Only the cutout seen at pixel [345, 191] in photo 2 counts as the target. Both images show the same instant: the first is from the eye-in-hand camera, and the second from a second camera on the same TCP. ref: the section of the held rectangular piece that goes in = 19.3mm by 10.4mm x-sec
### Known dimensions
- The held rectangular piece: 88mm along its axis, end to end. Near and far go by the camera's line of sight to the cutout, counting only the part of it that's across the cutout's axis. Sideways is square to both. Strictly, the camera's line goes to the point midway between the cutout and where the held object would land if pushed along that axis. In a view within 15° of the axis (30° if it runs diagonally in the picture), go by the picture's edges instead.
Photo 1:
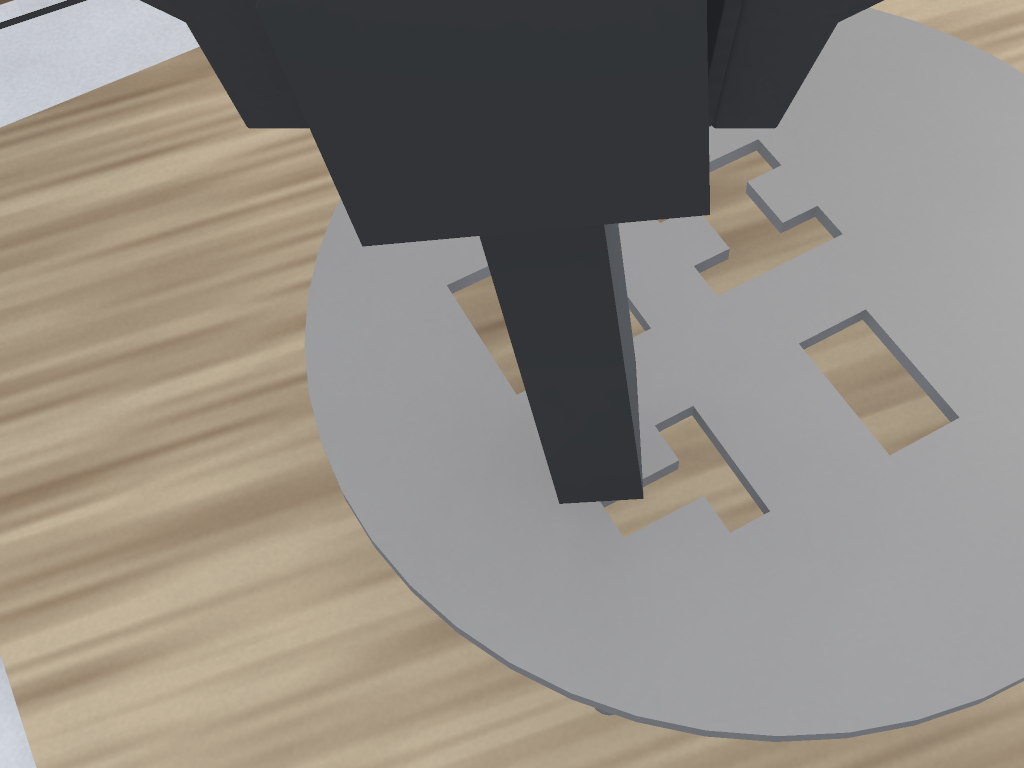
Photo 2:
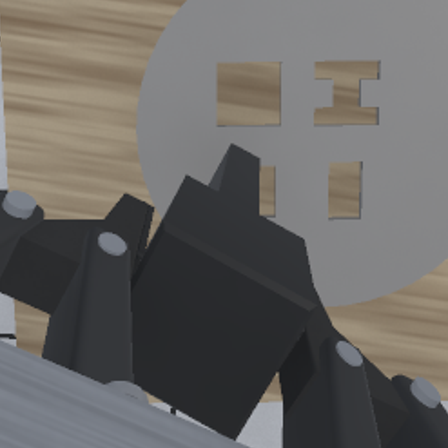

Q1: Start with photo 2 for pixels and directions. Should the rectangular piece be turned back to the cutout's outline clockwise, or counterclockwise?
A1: counterclockwise
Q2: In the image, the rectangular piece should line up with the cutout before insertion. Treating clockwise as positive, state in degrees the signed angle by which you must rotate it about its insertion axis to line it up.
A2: -28°
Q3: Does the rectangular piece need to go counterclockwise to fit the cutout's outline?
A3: Yes
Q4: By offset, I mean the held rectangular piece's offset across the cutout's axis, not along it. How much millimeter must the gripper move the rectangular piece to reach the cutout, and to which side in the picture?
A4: 31.4 mm to the right
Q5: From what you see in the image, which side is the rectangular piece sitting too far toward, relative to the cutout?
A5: The left
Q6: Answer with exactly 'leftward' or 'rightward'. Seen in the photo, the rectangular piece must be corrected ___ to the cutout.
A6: rightward
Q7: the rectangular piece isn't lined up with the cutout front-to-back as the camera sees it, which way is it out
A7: forward, toward the camera
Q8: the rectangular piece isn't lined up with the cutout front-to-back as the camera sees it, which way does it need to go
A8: back, away from the camera
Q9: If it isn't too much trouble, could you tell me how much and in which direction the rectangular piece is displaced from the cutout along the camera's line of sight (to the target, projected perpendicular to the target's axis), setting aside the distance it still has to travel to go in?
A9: 24.4 mm toward the camera
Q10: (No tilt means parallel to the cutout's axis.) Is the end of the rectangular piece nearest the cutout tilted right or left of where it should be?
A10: right
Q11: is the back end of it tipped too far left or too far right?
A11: left
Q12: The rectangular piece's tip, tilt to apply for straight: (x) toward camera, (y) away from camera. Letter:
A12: x
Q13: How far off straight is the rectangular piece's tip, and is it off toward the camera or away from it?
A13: 3°, away from the camera
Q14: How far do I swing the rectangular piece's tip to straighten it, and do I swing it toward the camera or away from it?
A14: 3°, toward the camera
